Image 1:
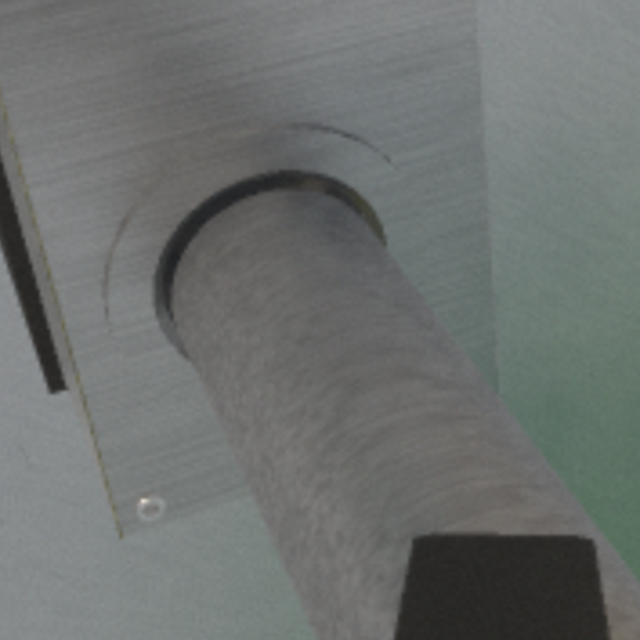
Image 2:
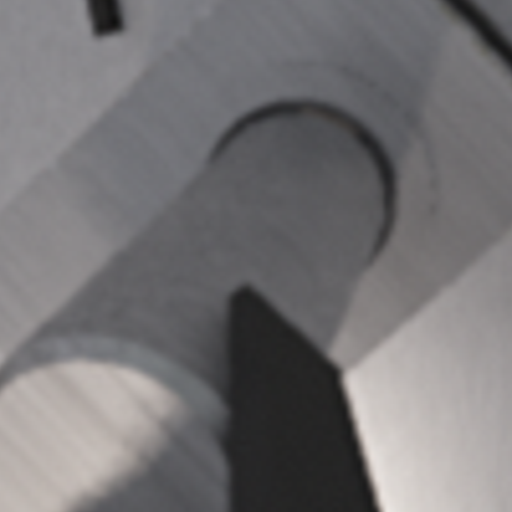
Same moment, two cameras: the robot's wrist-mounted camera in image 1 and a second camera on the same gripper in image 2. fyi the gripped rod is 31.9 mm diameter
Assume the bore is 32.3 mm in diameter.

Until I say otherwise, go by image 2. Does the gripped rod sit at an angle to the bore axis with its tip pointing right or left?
Right
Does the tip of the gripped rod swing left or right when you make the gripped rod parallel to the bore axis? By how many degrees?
Left, 3 degrees
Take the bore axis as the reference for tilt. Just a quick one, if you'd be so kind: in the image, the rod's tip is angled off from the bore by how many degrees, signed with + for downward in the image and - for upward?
-5°
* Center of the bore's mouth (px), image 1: (273, 277)
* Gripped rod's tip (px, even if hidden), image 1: (277, 282)
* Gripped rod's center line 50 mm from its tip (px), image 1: (385, 464)
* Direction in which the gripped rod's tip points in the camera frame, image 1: [-0.40, -0.44, 0.80]
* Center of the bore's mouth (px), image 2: (299, 197)
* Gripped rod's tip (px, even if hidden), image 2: (298, 198)
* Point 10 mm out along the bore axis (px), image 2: (292, 207)
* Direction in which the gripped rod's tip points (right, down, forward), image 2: [0.24, -0.15, 0.96]
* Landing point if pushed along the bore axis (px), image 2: (299, 197)
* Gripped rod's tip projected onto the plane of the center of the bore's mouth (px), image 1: (273, 277)
